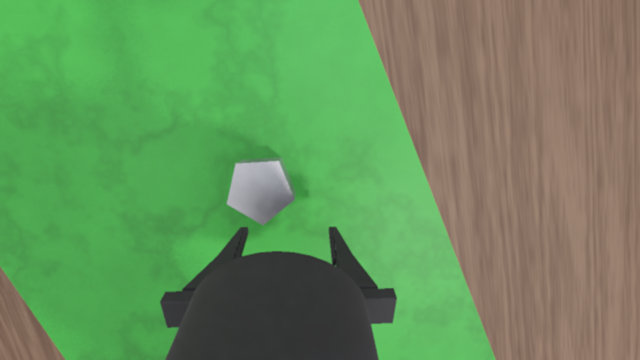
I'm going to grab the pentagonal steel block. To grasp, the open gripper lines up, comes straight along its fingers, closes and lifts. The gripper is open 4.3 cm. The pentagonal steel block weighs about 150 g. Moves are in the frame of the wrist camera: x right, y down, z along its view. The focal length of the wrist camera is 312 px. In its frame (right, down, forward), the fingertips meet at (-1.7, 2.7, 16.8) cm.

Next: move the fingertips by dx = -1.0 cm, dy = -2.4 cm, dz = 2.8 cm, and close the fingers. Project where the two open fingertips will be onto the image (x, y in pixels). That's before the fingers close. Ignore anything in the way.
(242, 184) and (311, 184)

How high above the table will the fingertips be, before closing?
0.1 cm

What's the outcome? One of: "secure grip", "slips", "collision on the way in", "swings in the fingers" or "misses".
collision on the way in
